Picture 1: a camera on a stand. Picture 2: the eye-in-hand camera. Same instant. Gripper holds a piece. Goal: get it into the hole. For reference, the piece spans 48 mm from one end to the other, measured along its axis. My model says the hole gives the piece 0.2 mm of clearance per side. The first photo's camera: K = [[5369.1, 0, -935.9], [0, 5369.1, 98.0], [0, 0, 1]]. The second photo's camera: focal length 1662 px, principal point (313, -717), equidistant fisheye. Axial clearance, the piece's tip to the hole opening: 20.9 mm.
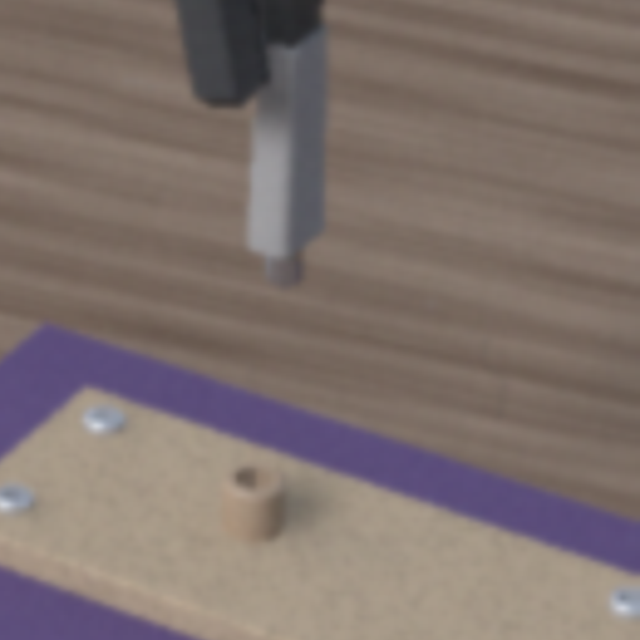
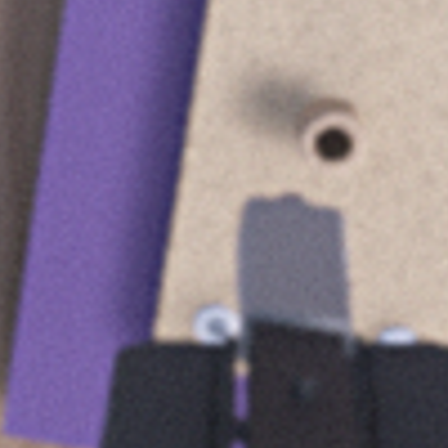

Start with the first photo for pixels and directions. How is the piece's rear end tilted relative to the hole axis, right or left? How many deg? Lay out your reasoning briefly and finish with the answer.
Leading end at (284, 278)
30 mm back along its center line: (295, 7)
If it were straight, that would be at (291, 10)
The difference has a component of 3.7 px right
At about 10.81 px/mm, that's 3.7 / 10.81 = 0.3 mm
Its rear end leans asin(0.3 / 30) = 1° that way, so its leading end points left
So: 1° right
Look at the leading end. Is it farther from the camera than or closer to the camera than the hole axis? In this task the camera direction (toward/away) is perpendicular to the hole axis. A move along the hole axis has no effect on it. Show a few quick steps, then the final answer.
The first photo: leading end at (284, 278), hole at (254, 478)
The second photo: leading end at (290, 210), hole at (333, 144)
Let g be the gap along the axis, d the offset away from the first photo's camera, and s the offset to the right in the first photo
s ≈ 2.4 mm
In the first photo it looks 19.5 mm out along the axis: 0.83 g + 0.56 d = 19.5
In the second photo it looks -4.3 mm across the axis (right is positive): -0.99 d - 0.16 s = -4.3
Solving: g = 20.8 mm, d = 4.0 mm
So: Farther
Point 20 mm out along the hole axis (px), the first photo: (258, 307)
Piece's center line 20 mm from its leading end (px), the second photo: (293, 303)
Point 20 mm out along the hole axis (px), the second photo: (348, 216)
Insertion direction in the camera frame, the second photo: [-0.04, 0.22, 0.97]
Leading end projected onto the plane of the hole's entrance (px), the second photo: (282, 136)
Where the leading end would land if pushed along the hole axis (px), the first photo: (279, 457)
